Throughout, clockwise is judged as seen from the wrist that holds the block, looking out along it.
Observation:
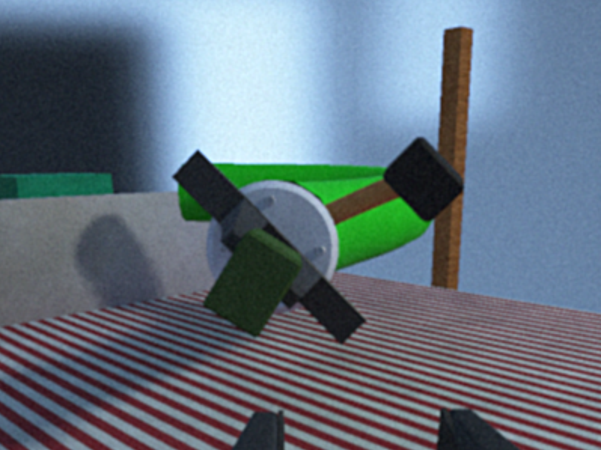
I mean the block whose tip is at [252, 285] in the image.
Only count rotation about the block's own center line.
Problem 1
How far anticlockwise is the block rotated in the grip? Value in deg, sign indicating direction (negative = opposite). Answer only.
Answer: -13
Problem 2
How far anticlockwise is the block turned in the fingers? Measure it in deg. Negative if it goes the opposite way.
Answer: -13
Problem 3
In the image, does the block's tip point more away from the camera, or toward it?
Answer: Toward
